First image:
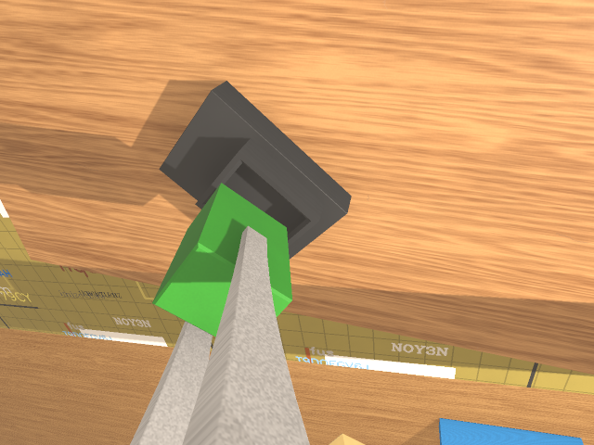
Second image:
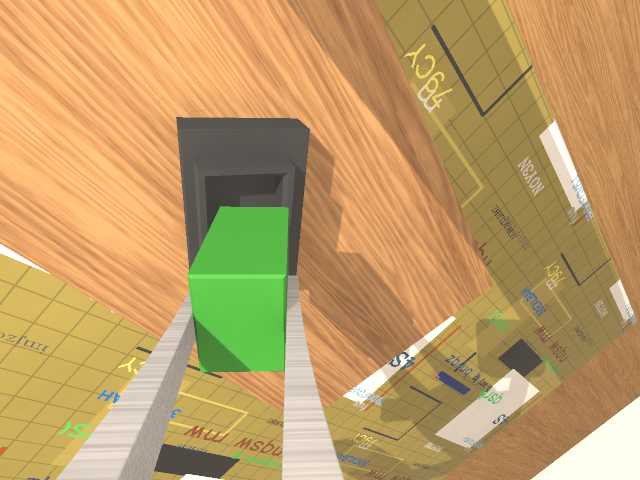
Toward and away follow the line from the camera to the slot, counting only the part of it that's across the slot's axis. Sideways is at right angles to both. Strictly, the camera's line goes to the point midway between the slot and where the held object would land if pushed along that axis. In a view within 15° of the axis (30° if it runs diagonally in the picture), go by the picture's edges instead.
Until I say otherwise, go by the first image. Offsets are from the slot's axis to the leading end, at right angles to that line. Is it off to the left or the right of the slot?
left

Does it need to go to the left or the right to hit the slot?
right

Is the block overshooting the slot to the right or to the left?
left

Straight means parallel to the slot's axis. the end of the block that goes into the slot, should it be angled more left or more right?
right

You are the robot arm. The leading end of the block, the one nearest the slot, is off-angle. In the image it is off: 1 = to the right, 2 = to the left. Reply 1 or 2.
2

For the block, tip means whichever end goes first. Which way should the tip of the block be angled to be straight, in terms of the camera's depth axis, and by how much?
Toward the camera, 17°

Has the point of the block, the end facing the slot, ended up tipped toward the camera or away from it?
Away from it

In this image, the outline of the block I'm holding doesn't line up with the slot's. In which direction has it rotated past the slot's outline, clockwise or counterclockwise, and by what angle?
Counterclockwise, 3°.

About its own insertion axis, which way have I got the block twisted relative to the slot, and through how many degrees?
Counterclockwise, through 3 degrees.

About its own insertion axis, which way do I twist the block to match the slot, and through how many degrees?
Clockwise, through 3 degrees.
